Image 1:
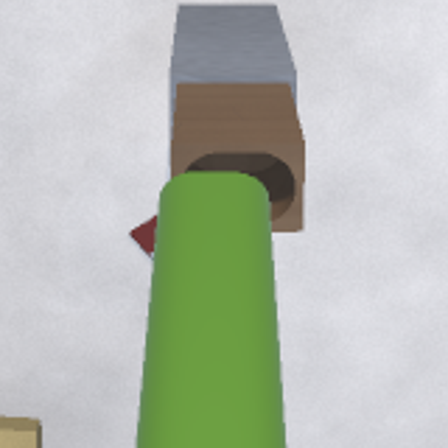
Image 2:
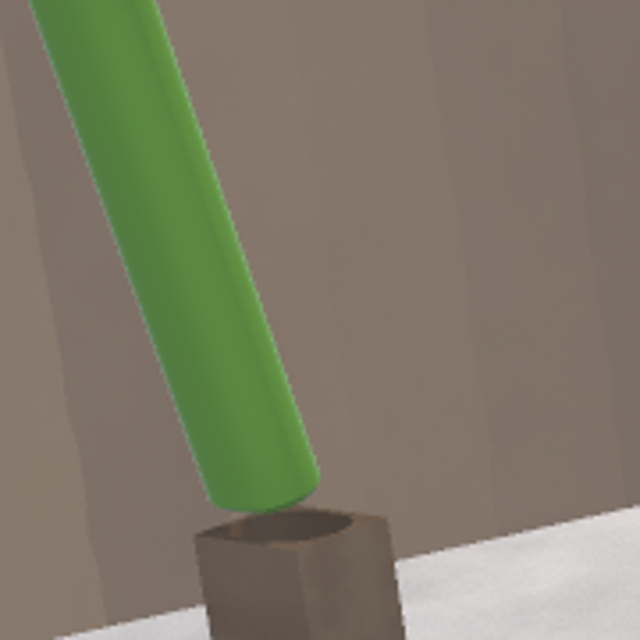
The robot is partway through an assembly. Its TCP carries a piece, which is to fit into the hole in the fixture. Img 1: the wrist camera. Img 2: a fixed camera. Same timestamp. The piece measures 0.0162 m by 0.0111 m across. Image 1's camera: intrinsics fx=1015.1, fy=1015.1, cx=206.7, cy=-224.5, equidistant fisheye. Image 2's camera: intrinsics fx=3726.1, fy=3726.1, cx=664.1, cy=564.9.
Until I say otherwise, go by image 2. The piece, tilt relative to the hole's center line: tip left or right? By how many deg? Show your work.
Tip at (267, 496)
50 mm back along its center line: (135, 123)
If it were straight, that would be at (202, 98)
The difference has a component of 70.5 px left
At about 8.4 px/mm, that's 70.5 / 8.4 = 8.4 mm
Its back end leans asin(8.4 / 50) = 10° that way, so its tip points right
Answer: Right, 10°
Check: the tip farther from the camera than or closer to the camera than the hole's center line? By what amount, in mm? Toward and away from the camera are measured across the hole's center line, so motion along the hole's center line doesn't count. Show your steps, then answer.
Image 2: tip at (267, 496), hole at (290, 526)
Image 1: tip at (214, 198), hole at (238, 189)
Let g be the gap along the axis, d the offset away from image 2's camera, and s the offset to the right in image 2
s ≈ -2.2 mm
In image 2 it looks 4.1 mm out along the axis: 0.97 g + 0.24 d = 4.1
In image 1 it looks -3.6 mm across the axis (right is positive): -0.74 d + 0.67 s = -3.6
Solving: g = 3.5 mm, d = 2.9 mm
Answer: Farther, 2.9 mm
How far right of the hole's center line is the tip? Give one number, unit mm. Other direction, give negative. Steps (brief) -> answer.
Tip at (267, 496), hole at (290, 526)
Gap along the axis ≈ 3.5 mm
Pushed straight in, it lands at (271, 523)
Its miss has a component of 17.6 px left
Scale that way ≈ 8.1 px/mm
Offset = 17.6 / 8.1 = 2.2 mm
Answer: -2.2
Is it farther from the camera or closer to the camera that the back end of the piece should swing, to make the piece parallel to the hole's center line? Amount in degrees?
Farther, 7°
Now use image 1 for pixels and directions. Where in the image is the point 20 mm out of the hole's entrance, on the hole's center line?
(242, 247)
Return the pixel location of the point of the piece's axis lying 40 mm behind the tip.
(211, 391)
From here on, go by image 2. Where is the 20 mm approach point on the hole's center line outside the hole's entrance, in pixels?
(264, 369)
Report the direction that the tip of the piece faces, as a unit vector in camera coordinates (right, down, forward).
[0.27, 0.88, 0.39]
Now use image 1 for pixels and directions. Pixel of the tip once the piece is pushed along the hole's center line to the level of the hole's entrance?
(213, 189)
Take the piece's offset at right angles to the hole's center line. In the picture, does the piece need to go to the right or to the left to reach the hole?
It needs to go to the right.
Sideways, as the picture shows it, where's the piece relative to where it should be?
Too far left
